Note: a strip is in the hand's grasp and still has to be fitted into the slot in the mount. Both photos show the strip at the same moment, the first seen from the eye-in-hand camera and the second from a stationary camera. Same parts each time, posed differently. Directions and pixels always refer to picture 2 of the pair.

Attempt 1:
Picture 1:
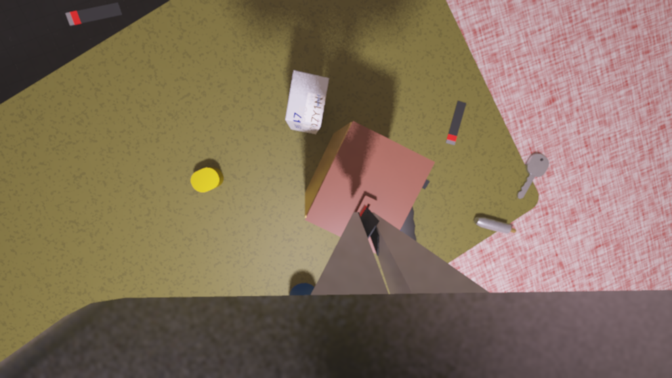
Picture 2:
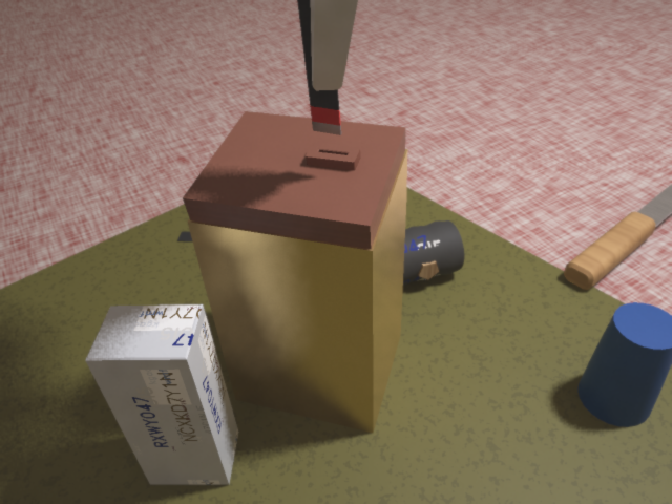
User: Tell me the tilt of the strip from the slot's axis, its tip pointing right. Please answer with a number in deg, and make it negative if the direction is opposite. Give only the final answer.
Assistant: 0.0

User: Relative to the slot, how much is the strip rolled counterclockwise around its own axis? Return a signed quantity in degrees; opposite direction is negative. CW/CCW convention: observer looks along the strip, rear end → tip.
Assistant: -5.4

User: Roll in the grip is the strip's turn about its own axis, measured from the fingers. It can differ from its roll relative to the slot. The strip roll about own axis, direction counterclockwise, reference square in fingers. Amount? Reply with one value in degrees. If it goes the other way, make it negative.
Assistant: -31.9
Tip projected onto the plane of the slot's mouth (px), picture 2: (329, 159)
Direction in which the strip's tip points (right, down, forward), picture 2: [0.07, 0.69, 0.72]
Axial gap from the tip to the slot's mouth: 12.0 mm

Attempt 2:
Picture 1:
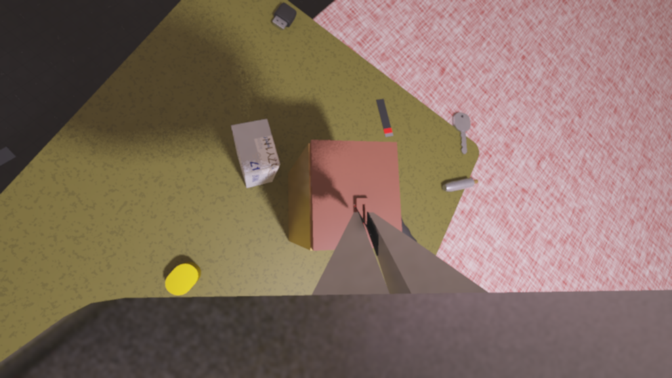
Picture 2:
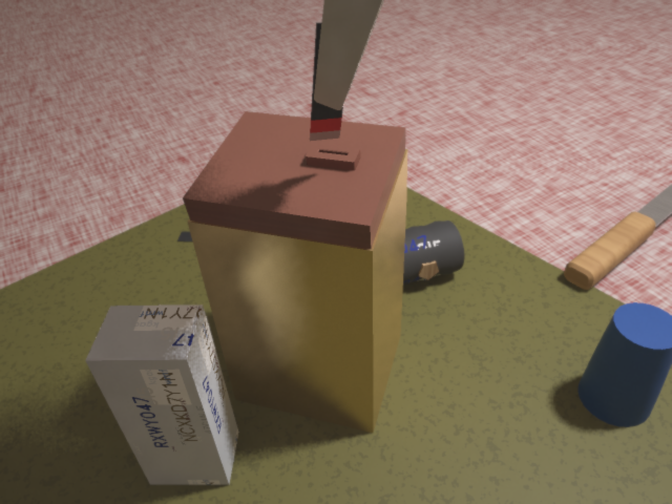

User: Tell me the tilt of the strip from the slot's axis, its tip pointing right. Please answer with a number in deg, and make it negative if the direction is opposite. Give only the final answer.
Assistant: -7.8

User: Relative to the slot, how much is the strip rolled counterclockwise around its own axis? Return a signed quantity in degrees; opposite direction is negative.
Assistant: 28.0

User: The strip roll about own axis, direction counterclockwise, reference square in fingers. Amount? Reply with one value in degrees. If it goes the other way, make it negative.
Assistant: 28.0
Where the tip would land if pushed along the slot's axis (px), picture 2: (327, 162)
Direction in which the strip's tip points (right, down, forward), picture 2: [-0.08, 0.52, 0.85]
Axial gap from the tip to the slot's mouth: 10.5 mm
